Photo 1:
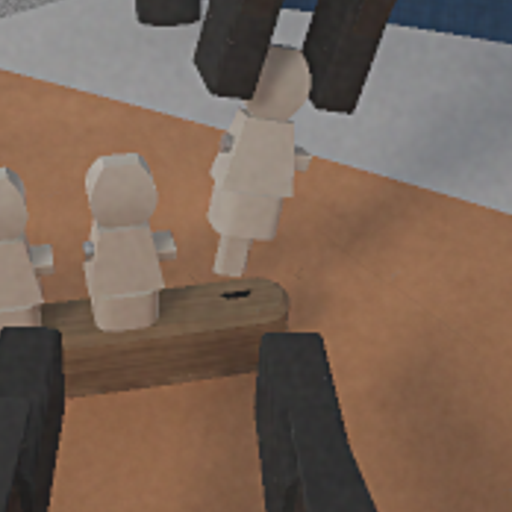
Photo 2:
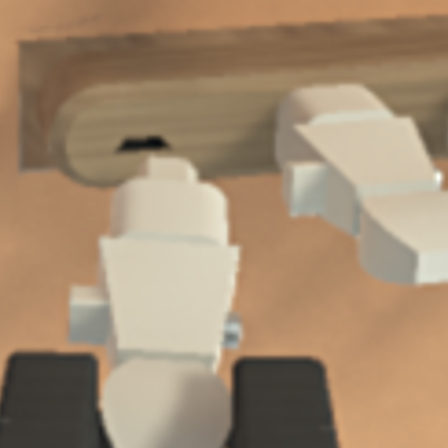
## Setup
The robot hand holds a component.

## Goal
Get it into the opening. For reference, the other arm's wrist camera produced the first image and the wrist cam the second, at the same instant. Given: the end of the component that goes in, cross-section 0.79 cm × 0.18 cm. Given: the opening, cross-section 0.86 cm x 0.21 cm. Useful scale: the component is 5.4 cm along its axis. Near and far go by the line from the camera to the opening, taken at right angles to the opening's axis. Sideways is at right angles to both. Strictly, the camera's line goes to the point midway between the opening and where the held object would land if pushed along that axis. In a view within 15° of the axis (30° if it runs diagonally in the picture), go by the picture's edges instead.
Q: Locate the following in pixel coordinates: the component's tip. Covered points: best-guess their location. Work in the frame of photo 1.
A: (230, 274)

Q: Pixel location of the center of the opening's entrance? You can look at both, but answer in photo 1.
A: (236, 294)

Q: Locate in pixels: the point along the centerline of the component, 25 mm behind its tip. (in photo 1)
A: (253, 173)

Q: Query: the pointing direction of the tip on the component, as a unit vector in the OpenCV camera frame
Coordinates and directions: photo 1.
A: [-0.17, 0.92, 0.35]

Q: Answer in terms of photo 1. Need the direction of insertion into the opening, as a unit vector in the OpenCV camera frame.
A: [0.00, 0.80, 0.60]

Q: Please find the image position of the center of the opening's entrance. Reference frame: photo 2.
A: (143, 144)

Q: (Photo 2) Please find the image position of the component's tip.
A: (167, 163)

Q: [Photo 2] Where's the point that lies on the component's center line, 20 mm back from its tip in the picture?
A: (166, 262)

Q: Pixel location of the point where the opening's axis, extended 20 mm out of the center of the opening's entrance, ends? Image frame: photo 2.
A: (176, 204)

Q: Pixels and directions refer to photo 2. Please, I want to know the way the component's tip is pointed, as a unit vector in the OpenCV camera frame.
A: [0.02, -0.61, 0.79]

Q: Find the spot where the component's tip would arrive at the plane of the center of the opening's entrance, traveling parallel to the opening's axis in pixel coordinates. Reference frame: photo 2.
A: (156, 144)

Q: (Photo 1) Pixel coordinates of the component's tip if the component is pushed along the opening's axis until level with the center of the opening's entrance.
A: (228, 295)

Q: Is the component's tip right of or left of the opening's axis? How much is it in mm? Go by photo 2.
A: 1.7 mm right

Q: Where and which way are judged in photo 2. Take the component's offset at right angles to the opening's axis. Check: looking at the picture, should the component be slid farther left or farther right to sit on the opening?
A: Farther left

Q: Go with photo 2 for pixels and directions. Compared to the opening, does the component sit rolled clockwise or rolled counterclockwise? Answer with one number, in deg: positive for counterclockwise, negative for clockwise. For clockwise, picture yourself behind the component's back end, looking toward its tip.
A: -2

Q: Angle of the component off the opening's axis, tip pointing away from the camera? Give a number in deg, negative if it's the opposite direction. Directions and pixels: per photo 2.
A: -7

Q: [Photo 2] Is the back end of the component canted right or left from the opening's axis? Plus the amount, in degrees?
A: 18° left

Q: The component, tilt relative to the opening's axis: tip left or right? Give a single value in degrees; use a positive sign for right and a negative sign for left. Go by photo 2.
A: 18

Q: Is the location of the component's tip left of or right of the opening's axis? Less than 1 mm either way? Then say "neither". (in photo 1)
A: Left

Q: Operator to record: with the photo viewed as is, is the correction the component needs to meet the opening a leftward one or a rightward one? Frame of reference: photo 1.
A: Rightward

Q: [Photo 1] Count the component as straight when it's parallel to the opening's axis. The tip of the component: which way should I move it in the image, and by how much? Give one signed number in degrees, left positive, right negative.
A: -8°

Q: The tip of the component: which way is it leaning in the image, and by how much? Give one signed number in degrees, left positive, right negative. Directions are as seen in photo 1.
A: 8°
